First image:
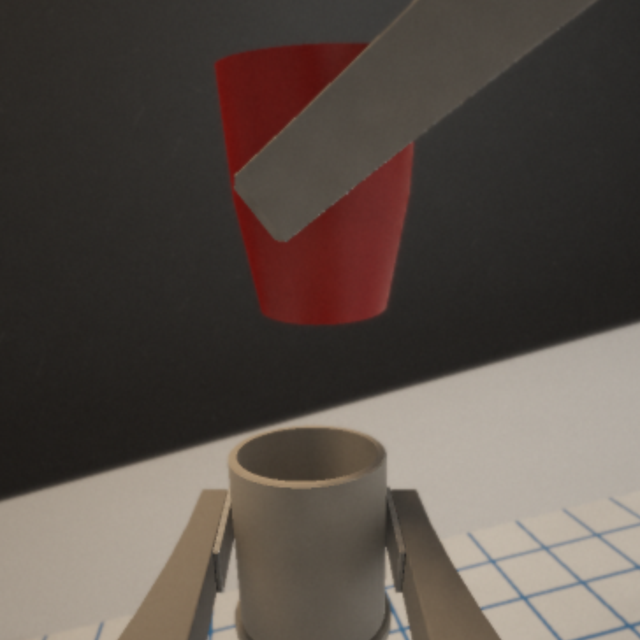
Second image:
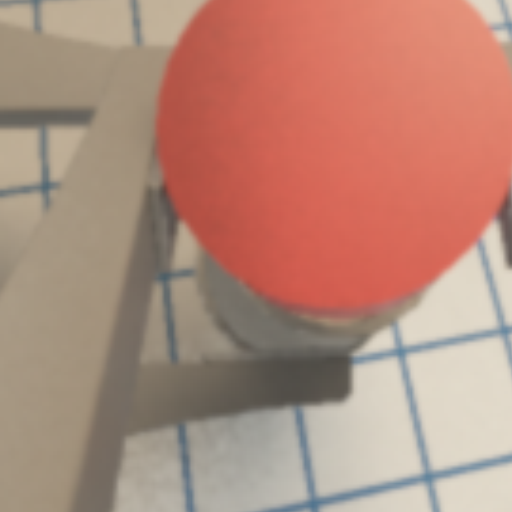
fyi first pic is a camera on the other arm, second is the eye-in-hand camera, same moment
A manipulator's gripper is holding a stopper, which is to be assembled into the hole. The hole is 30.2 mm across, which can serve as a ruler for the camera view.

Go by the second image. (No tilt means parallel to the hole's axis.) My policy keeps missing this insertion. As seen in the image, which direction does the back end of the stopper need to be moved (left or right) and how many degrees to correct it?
Right, 9.4 degrees

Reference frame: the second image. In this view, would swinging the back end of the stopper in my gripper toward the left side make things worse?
Yes

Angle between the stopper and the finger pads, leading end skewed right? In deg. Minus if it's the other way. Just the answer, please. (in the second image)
0.0

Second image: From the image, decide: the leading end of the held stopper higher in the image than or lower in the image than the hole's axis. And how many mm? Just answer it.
Lower, 4.4 mm

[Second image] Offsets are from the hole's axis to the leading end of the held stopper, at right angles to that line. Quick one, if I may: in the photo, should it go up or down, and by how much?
Up, 4.4 mm

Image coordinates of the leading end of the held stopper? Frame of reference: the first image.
(323, 305)

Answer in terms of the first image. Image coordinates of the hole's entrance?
(306, 450)

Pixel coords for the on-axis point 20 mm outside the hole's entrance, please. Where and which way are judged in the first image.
(303, 359)

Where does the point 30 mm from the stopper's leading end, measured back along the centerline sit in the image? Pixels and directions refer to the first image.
(319, 124)

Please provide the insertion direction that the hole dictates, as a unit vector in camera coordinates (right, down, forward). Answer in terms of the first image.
[0.03, 0.96, 0.29]

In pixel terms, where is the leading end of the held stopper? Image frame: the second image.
(338, 198)

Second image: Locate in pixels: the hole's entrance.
(337, 210)

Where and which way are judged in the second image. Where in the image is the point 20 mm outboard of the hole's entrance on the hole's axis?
(361, 181)

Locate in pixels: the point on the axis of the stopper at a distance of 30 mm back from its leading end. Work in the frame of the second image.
(337, 135)

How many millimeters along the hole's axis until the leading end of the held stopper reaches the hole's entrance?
31.3 mm

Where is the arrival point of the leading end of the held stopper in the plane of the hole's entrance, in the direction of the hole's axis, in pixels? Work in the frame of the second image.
(302, 241)

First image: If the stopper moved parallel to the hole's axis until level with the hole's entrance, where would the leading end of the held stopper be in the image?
(327, 459)

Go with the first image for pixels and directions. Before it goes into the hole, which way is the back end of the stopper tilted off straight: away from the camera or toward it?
The back end is tilted 9.4° toward the camera.
